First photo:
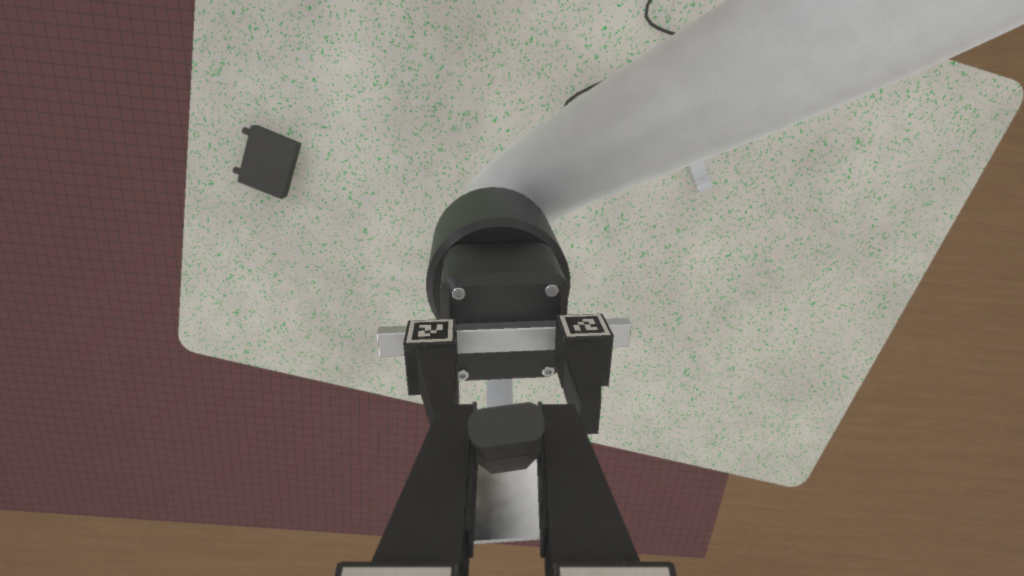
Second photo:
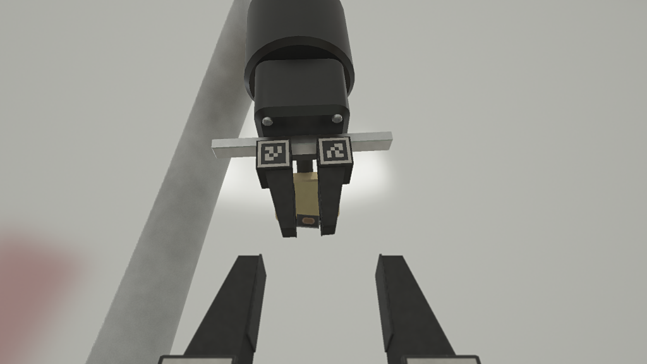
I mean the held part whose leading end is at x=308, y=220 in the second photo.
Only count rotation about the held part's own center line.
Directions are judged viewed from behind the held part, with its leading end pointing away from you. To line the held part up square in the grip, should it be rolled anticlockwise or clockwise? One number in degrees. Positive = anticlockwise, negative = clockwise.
-8

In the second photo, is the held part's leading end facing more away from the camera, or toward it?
Toward

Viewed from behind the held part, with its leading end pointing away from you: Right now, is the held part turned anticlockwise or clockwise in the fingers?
Anticlockwise
